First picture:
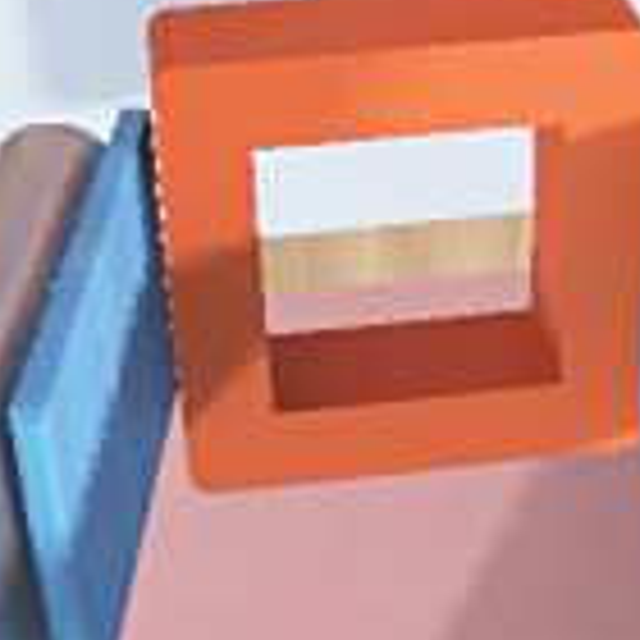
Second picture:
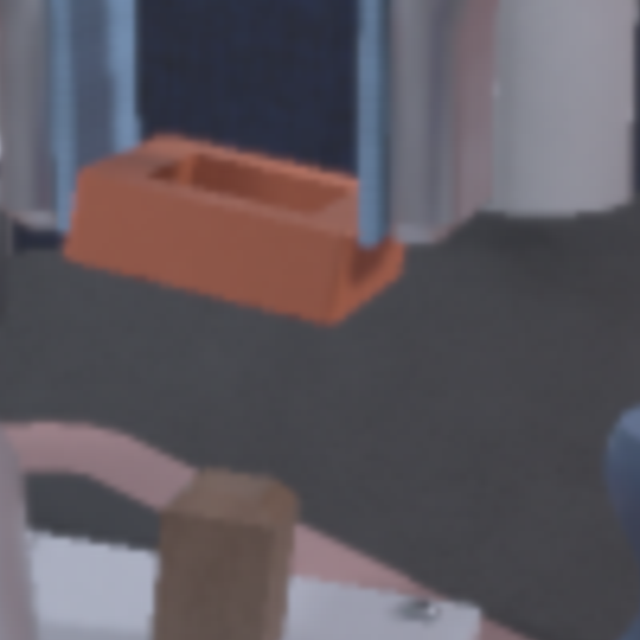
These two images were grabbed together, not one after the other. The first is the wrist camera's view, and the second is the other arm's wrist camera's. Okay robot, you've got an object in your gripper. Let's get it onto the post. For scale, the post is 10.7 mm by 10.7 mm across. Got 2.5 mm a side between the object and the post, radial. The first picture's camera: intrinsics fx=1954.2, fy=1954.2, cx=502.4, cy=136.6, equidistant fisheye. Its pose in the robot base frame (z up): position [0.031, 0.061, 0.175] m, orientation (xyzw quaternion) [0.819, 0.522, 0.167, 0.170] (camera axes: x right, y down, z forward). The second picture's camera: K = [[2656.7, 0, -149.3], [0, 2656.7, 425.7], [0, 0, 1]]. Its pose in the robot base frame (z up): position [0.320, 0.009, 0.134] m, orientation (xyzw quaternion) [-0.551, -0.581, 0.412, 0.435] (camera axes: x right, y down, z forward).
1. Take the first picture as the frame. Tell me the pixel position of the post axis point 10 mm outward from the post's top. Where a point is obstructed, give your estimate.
(416, 124)
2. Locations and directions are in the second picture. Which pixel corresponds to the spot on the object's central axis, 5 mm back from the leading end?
(245, 215)
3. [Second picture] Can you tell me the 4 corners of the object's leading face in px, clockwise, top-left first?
(59, 258), (148, 215), (400, 275), (333, 327)
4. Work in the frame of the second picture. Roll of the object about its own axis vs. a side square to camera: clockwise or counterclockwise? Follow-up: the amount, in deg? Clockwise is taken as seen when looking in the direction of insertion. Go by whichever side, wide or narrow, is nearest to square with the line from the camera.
Clockwise, 14°
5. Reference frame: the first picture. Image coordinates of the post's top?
(407, 55)
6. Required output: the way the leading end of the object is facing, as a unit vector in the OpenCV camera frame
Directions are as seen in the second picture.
[-0.15, 0.94, 0.31]
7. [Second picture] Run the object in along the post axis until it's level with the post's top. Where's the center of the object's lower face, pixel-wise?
(215, 478)
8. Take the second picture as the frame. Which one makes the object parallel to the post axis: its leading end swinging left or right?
Right
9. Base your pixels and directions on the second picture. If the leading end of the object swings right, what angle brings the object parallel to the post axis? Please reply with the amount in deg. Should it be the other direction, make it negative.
6
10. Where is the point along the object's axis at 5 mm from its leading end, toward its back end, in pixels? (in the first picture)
(405, 245)
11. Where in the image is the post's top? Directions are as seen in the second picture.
(232, 483)
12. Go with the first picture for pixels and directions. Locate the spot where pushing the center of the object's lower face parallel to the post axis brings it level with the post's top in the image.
(378, 48)
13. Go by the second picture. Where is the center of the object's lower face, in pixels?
(235, 267)
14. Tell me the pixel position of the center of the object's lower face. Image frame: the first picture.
(392, 201)
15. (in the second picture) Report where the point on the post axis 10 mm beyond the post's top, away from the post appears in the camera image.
(242, 380)
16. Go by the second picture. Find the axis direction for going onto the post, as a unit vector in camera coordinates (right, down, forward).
[-0.05, 0.96, 0.28]
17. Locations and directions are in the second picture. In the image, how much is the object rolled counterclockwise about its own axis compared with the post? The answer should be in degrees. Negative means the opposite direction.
-3
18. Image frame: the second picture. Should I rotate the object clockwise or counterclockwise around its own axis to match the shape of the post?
Counterclockwise
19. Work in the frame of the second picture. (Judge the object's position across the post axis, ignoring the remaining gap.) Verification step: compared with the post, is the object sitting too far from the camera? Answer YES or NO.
YES
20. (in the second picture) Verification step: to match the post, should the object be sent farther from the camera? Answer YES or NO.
NO
